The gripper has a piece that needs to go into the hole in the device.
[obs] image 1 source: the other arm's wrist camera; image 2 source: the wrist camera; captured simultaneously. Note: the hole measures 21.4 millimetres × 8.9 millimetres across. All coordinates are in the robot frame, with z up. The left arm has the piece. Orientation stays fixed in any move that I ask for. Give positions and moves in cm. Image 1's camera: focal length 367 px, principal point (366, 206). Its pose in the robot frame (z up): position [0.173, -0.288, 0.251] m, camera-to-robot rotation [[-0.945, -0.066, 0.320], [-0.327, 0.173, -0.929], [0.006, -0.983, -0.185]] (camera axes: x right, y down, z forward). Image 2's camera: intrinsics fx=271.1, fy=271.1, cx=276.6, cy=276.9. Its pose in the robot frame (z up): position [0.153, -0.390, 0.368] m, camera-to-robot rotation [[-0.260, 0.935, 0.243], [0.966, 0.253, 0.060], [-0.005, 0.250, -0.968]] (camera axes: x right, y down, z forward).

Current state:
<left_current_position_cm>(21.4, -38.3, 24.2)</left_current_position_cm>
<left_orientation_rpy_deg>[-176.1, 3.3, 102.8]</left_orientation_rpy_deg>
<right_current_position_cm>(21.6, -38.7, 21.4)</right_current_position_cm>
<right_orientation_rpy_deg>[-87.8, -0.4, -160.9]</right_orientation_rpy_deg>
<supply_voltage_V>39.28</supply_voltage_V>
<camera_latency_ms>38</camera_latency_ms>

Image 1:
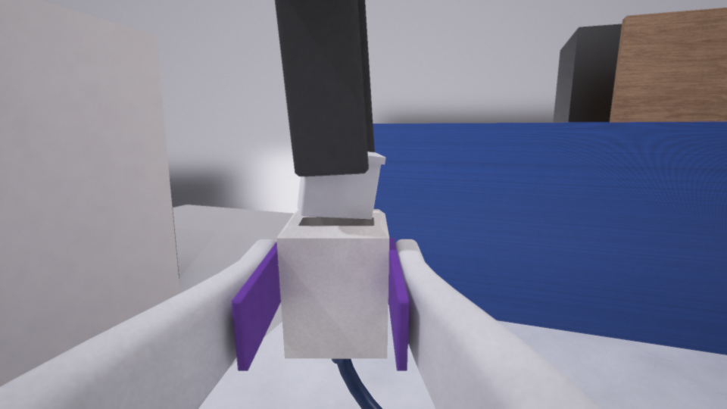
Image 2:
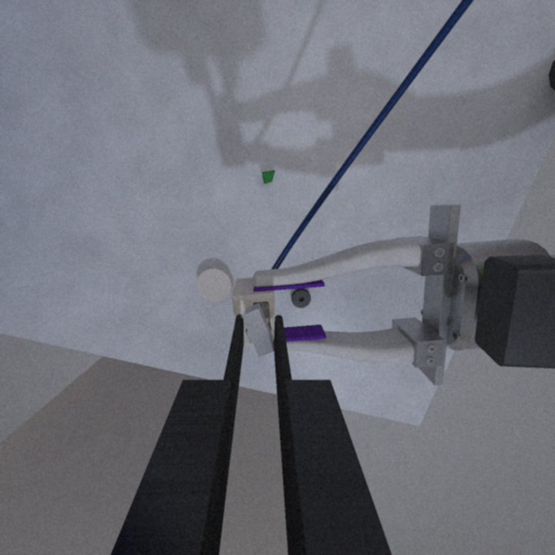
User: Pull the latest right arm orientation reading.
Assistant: [-87.8, -0.4, -160.9]
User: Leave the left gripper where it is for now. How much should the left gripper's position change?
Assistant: (0.0, 0.0, 0.0)
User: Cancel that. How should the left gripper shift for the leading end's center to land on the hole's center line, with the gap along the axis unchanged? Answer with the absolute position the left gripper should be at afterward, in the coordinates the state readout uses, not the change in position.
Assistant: (21.3, -38.2, 24.2)
